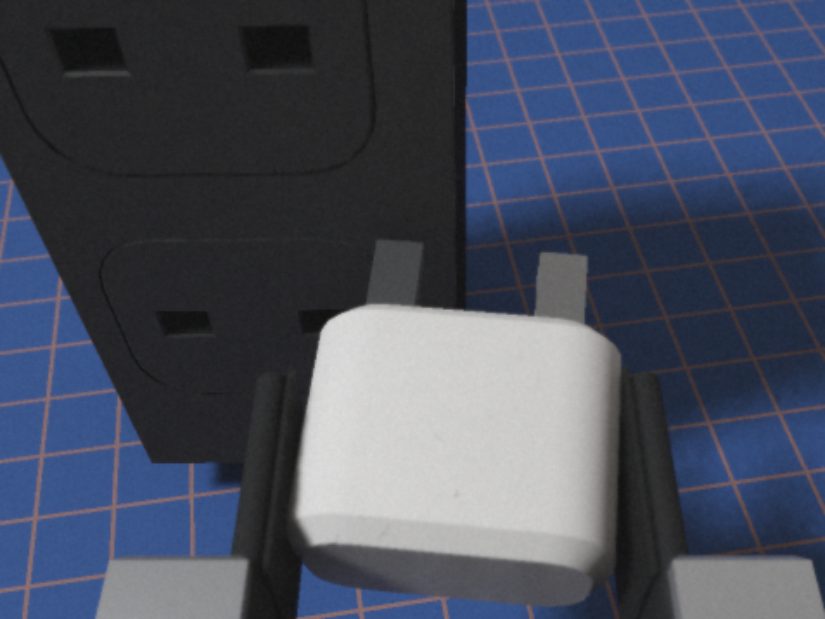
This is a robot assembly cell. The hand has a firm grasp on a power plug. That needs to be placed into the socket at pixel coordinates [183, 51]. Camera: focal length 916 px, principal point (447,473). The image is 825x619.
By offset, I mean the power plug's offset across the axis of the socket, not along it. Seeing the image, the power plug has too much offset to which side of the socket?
The right

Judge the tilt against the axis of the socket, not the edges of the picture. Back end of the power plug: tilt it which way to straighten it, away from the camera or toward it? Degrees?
Toward the camera, 11°

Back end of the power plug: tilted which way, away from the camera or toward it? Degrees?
Away from the camera, 11°

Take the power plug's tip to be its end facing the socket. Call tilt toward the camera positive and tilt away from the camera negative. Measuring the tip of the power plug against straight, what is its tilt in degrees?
+11°

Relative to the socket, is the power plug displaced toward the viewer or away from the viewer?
Away from the viewer

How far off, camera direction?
19.5 mm too far from the camera.

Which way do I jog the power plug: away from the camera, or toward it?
toward

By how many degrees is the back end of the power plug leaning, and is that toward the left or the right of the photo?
4°, toward the left.

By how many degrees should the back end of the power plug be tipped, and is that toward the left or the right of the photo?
4°, toward the right.
